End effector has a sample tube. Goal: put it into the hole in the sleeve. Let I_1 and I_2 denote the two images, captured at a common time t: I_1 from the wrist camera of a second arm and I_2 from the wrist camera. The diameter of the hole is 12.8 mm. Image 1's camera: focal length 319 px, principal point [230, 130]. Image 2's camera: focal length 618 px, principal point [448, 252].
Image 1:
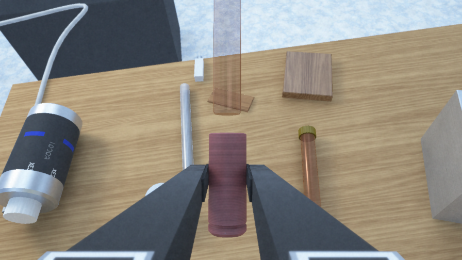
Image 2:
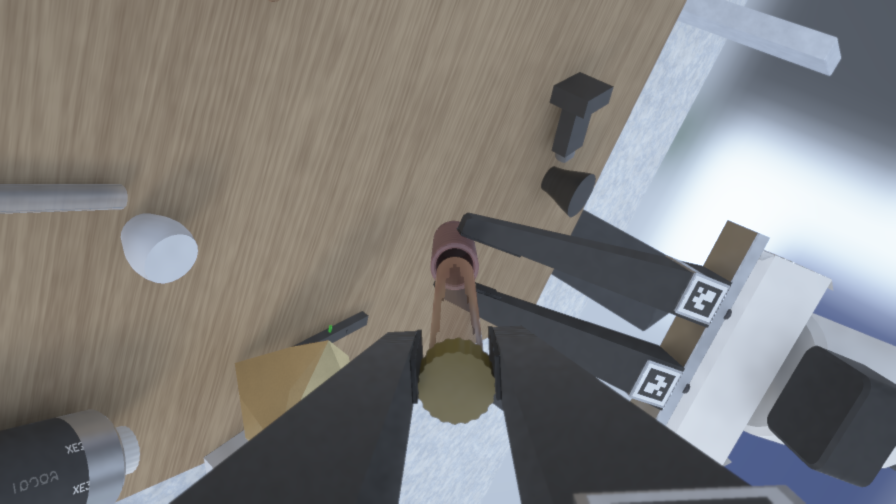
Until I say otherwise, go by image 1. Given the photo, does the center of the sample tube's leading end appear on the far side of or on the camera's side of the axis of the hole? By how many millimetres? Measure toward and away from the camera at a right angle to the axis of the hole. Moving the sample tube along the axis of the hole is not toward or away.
0 mm
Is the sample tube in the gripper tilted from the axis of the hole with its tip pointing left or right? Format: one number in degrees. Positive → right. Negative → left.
0.1
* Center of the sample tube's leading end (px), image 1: [227, 114]
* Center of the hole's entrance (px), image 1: [227, 133]
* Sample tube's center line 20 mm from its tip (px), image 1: [227, 68]
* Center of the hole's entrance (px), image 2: [454, 267]
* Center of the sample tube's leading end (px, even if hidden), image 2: [455, 274]
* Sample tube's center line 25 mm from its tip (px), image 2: [455, 298]
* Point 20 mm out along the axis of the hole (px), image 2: [455, 283]
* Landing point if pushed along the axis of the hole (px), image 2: [454, 267]
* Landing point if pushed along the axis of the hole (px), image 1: [227, 133]
